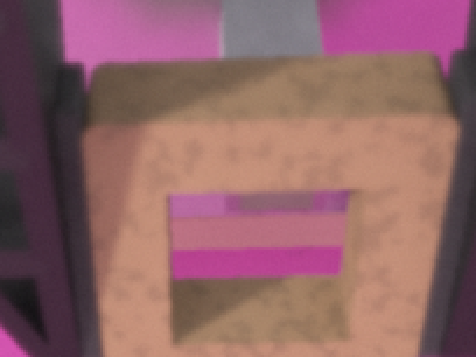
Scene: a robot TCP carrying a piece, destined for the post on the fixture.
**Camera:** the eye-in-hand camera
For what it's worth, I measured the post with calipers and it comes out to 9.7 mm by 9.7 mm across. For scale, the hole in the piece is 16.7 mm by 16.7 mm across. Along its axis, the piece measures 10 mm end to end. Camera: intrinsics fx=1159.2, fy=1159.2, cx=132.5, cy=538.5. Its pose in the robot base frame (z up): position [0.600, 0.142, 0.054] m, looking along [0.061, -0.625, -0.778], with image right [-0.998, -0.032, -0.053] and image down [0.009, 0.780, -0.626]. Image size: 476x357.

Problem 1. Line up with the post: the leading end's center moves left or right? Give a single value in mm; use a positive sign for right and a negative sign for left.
1.9
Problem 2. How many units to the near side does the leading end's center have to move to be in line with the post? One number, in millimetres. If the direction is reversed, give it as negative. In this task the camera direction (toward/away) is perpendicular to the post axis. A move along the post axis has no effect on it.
1.2
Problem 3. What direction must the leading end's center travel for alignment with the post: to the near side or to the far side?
Near side
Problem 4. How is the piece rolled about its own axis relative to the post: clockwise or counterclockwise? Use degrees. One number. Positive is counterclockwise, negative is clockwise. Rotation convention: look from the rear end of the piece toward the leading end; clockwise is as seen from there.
0
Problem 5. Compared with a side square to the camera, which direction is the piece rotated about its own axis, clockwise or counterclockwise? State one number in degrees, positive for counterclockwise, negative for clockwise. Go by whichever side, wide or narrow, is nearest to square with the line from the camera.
-5
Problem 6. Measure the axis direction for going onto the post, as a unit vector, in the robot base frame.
[0.00, -1.00, 0.00]
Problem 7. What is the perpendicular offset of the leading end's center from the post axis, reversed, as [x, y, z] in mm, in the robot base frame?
[-1.8, 0.0, 1.3]
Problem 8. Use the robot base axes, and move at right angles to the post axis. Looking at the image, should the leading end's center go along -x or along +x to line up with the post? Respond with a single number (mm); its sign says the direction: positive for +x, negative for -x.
-1.8
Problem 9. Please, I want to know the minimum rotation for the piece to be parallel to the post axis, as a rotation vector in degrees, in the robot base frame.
[0, 0, 0]
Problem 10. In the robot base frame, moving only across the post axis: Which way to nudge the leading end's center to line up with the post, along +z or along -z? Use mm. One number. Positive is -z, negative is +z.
-1.3
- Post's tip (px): (277, 177)
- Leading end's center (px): (258, 205)
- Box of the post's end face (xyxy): [239, 143, 317, 210]
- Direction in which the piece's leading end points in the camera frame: [0.03, -0.78, 0.63]
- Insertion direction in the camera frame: [0.03, -0.78, 0.63]
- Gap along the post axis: 2.4 mm
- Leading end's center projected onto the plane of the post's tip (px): (257, 190)
